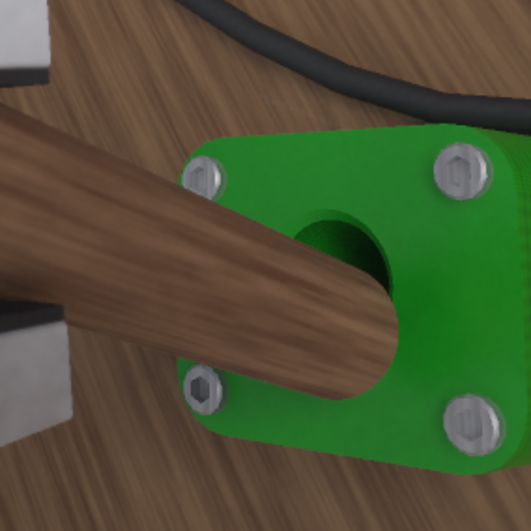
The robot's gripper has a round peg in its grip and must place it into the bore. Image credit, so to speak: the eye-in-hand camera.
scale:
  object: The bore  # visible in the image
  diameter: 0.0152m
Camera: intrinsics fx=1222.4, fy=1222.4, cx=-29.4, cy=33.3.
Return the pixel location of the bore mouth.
[326, 283]
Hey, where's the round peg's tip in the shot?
[333, 330]
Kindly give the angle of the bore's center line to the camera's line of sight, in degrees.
33.7°
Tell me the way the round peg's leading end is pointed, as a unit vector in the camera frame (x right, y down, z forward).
[0.65, 0.33, 0.68]
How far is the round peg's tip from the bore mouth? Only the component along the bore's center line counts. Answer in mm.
8.4 mm
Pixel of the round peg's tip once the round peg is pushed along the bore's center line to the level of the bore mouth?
[375, 329]
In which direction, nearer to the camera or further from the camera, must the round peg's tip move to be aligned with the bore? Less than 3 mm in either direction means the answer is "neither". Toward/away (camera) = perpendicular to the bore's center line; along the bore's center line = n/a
further
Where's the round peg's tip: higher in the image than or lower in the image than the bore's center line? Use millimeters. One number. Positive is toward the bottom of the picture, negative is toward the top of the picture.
5.3
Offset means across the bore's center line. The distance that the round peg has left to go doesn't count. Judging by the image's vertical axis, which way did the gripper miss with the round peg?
Down
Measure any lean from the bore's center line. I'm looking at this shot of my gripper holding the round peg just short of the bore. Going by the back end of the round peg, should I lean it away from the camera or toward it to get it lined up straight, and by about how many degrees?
Away from the camera, 8.1°
